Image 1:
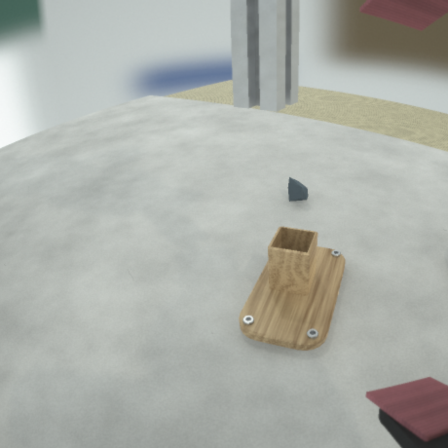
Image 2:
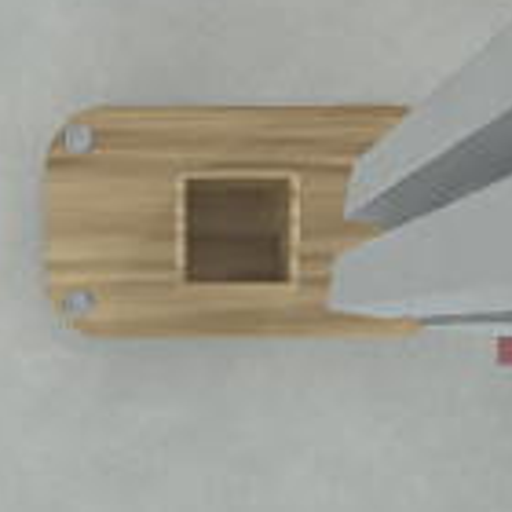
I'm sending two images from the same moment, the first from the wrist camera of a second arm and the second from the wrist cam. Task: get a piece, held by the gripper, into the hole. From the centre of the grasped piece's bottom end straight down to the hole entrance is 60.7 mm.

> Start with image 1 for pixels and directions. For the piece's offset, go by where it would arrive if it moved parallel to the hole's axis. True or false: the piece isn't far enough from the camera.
True
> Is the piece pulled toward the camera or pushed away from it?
pulled
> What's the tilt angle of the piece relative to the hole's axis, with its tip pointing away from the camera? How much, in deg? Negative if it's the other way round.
0
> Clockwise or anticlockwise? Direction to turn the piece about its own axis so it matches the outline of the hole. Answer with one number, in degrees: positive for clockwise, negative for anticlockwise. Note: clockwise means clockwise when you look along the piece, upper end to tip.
-10
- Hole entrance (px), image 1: (293, 239)
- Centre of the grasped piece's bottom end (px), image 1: (266, 104)
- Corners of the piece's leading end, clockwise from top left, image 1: (233, 106), (257, 97), (298, 101), (276, 111)
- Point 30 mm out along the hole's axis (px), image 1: (294, 174)
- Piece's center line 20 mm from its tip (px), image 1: (266, 41)
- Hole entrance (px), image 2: (237, 231)
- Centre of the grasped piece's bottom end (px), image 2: (411, 249)
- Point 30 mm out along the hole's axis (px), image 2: (247, 218)
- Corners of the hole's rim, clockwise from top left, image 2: (183, 178), (290, 177), (290, 284), (183, 284)
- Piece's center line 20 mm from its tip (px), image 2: (449, 237)
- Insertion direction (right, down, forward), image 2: [0.05, -0.02, 1.00]
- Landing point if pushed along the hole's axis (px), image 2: (342, 266)
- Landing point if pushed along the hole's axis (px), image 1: (270, 258)
